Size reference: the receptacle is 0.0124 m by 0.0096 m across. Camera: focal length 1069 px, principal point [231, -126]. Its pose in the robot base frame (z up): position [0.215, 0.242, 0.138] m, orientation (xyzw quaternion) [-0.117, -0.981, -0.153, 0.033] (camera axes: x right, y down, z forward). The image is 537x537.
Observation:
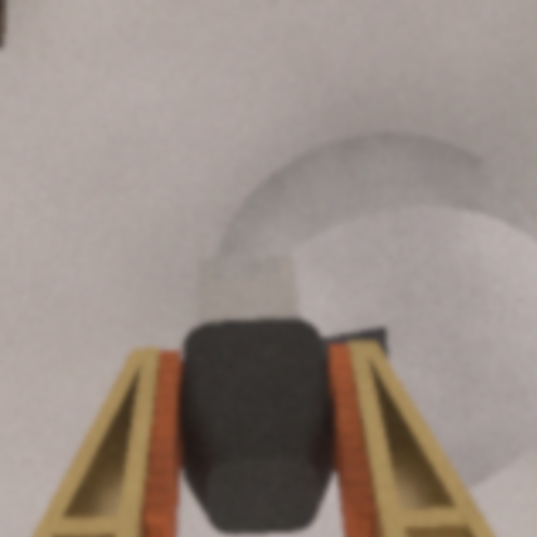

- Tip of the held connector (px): [246, 278]
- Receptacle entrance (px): [344, 355]
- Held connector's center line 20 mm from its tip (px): [255, 401]
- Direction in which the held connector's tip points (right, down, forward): [-0.04, -0.29, 0.96]
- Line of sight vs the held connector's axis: 38 deg
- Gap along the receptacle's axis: 8.9 mm
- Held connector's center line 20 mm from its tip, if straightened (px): [267, 401]

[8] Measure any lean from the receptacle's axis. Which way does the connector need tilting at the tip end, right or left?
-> Left

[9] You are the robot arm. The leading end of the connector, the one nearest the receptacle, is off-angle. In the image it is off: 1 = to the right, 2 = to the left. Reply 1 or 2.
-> 1

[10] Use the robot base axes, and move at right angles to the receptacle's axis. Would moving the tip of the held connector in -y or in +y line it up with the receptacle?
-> +y

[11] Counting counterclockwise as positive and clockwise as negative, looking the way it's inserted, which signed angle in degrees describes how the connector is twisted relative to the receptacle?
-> -5°

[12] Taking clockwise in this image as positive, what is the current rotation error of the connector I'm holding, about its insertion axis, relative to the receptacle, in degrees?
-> +5°

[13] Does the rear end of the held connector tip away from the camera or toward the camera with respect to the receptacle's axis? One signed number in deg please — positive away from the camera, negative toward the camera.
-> -1

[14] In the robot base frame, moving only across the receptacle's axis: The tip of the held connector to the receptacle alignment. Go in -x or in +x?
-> -x

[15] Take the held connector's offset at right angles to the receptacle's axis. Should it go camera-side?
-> No.

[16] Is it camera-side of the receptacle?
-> Yes.

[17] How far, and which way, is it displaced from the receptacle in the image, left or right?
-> 10.2 mm left

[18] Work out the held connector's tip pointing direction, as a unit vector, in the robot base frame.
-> [-0.06, 0.02, -1.00]

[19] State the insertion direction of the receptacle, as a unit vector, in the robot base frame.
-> [0.00, 0.00, -1.00]
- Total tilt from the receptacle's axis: 4 deg
